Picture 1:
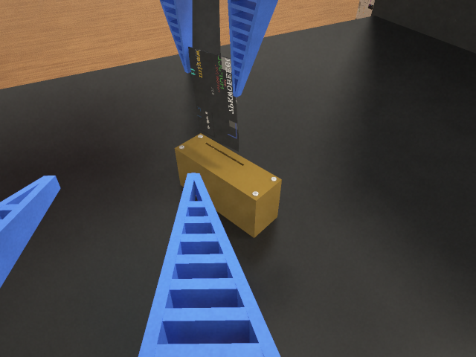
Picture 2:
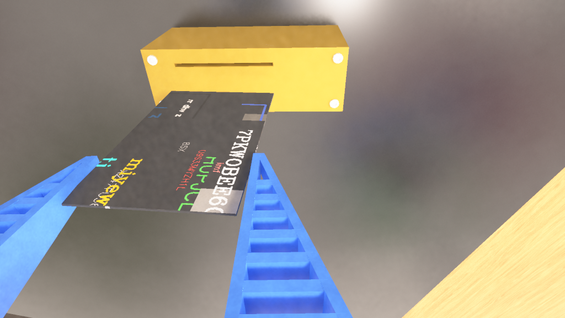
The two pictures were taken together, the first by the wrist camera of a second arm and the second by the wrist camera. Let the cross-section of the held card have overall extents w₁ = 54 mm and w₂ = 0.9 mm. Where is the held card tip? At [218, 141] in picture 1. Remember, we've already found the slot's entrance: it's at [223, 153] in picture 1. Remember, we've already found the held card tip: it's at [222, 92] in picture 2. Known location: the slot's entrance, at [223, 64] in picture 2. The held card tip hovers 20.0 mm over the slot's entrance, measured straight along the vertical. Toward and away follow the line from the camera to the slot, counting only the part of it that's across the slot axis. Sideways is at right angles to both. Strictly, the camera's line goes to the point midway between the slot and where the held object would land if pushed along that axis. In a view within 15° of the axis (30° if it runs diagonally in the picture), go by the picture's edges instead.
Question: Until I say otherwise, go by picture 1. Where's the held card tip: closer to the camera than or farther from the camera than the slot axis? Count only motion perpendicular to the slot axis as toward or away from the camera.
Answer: closer

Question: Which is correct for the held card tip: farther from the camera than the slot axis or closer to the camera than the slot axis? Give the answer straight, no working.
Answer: closer

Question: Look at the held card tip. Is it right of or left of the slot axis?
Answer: left

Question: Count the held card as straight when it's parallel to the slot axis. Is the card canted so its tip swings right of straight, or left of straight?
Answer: Right

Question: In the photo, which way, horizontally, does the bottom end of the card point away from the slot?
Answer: Right

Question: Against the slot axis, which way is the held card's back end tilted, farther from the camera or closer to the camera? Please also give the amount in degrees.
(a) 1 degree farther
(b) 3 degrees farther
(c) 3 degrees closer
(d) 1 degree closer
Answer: b

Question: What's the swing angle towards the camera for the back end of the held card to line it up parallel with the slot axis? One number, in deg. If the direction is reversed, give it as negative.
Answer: +3
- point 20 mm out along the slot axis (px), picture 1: [223, 137]
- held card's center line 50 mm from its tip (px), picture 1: [213, 94]
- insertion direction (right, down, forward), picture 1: [0.01, 0.74, 0.68]
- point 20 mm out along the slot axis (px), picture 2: [215, 77]
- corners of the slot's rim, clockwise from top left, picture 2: [175, 63], [271, 62], [271, 66], [175, 67]
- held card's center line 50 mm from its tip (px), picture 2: [188, 144]
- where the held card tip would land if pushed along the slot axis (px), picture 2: [228, 78]
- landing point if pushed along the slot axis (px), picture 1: [219, 157]

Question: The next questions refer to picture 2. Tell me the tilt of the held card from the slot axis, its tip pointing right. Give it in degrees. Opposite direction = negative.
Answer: +3

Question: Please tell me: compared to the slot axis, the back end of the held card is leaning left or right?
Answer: left
